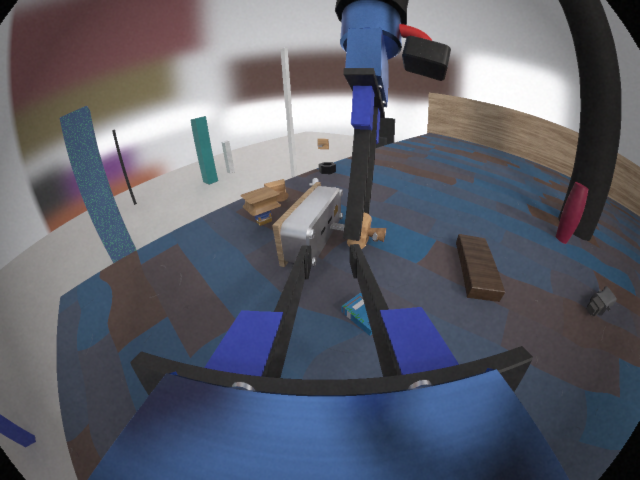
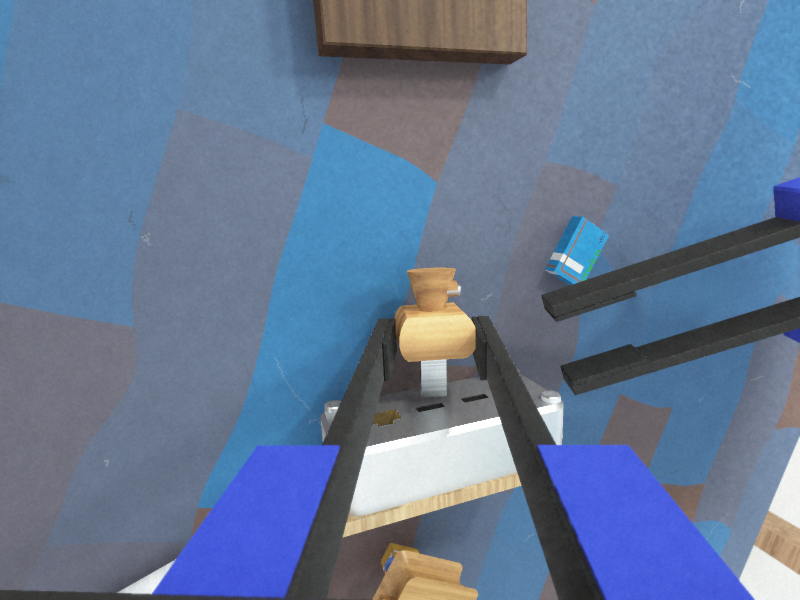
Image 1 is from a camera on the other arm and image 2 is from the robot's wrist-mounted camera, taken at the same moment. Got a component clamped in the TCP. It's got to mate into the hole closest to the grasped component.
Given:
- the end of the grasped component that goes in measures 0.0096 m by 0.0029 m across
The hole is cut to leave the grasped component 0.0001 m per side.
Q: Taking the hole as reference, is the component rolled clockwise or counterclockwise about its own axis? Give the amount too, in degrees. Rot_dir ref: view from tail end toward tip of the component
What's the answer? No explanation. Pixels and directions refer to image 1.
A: Clockwise, 14°

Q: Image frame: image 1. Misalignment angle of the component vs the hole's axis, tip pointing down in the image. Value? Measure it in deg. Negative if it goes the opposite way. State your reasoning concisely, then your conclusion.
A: Tip at (331, 225)
30 mm back along its center line: (365, 231)
If it were straight, that would be at (365, 230)
The difference has a component of 0.5 px down in the image
At about 1.18 px/mm, that's 0.5 / 1.18 = 0.4 mm
Its tail end leans asin(0.4 / 30) = 1° that way, so its tip points up in the image
Answer: -1

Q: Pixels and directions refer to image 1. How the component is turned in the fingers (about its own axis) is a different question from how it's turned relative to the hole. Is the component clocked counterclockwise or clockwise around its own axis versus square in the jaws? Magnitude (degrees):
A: Counterclockwise, 9°
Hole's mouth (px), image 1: (330, 219)
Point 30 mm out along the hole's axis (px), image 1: (363, 225)
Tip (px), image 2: (433, 395)
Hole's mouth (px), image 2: (430, 407)
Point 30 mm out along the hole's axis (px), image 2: (427, 328)
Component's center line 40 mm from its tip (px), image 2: (431, 290)
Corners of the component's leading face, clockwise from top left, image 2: (421, 394), (445, 393), (446, 396), (422, 397)
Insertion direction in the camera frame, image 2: [0.04, 0.98, 0.22]
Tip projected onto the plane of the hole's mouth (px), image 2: (434, 401)
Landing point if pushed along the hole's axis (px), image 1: (329, 225)
